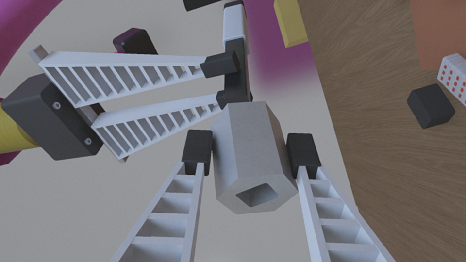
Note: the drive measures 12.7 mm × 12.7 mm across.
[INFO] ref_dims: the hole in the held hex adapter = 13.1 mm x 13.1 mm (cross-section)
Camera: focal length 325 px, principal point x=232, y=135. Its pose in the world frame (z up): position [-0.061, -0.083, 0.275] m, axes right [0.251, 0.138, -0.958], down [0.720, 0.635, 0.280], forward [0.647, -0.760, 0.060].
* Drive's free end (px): x=237, y=106
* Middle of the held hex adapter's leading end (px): x=244, y=123
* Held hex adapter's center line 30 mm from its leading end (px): x=255, y=180
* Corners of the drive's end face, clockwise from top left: x=223, y=99, x=247, y=94, x=252, y=113, x=229, y=118
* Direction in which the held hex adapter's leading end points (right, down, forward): [-0.11, -0.76, 0.64]
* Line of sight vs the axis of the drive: 37°
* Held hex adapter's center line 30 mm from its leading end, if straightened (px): x=247, y=174
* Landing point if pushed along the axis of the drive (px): x=243, y=90
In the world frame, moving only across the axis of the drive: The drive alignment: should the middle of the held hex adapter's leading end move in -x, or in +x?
+x
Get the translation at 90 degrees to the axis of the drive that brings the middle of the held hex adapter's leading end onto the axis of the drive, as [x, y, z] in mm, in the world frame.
[9.2, -0.7, 5.0]
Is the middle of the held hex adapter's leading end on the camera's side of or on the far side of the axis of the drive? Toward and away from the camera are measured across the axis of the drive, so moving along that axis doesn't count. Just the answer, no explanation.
Camera's side
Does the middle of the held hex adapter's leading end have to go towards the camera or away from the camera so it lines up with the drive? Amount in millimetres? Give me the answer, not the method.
Away, 10 mm
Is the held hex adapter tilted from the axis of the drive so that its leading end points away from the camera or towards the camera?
Towards
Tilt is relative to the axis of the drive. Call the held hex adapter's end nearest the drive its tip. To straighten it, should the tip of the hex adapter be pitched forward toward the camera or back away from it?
The tip should be pitched back away from the camera.
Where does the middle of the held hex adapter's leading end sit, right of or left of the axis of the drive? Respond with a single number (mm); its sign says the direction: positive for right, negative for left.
3
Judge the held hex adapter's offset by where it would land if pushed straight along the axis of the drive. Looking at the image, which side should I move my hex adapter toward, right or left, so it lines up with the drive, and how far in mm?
Left, 3 mm
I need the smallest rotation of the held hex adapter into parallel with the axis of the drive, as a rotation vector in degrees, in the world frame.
[4, -1, 9]
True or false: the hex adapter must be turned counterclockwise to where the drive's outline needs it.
False
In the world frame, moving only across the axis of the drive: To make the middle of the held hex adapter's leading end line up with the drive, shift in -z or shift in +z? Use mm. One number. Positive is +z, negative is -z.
5
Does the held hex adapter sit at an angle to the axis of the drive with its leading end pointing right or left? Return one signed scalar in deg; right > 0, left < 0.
-6
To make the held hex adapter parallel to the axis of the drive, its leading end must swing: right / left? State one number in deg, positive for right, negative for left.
6
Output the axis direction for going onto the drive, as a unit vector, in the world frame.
[0.00, -0.99, -0.14]
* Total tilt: 10°
